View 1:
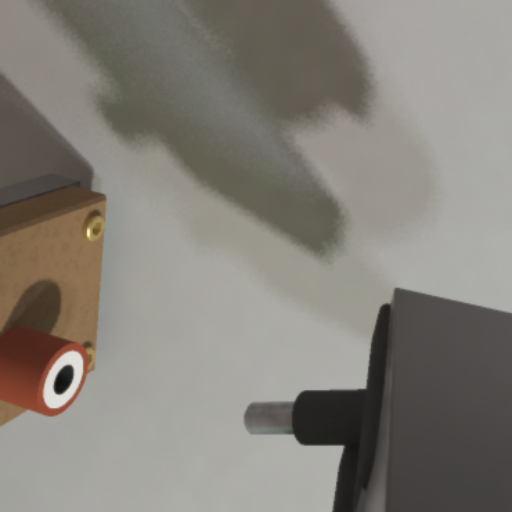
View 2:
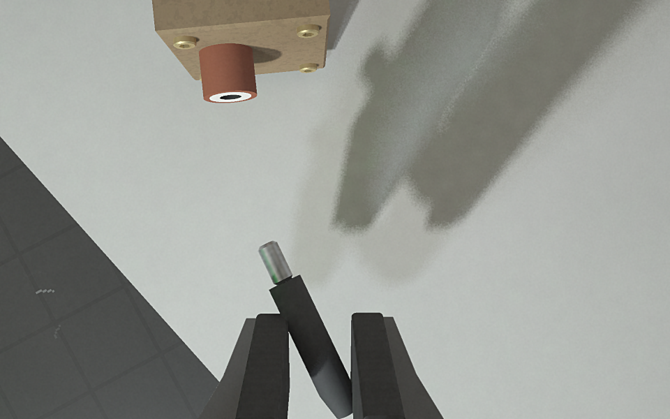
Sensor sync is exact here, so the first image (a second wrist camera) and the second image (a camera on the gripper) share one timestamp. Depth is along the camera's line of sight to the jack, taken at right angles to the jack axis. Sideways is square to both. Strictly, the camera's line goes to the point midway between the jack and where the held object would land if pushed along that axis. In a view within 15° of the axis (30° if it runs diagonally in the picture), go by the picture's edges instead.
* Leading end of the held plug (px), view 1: x=249, y=418
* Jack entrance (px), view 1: x=63, y=379
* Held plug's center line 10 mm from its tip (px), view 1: x=300, y=417
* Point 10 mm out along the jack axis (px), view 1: x=109, y=394
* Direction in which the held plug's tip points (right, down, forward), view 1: [-0.93, 0.10, 0.35]
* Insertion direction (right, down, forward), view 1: [-0.94, -0.22, 0.24]
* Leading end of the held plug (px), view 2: x=266, y=243
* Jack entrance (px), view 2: x=230, y=97
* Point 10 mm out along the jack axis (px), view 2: x=234, y=134
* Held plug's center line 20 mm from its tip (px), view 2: x=299, y=313
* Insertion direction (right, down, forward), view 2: [-0.11, -0.99, 0.02]
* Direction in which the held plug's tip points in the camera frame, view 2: [-0.44, -0.90, 0.04]
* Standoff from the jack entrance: 39 mm
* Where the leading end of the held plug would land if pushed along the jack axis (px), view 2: x=250, y=93
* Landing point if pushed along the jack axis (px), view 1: x=58, y=357
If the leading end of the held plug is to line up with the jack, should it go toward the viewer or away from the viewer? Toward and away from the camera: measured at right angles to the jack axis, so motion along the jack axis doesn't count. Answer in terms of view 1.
Away
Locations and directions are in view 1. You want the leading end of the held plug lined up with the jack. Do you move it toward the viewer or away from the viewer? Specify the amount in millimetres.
Away, 4 mm
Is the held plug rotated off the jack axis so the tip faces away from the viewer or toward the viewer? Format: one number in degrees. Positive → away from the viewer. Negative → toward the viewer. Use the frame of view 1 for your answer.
13
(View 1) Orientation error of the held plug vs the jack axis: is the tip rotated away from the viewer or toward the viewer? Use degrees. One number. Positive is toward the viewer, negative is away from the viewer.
-13
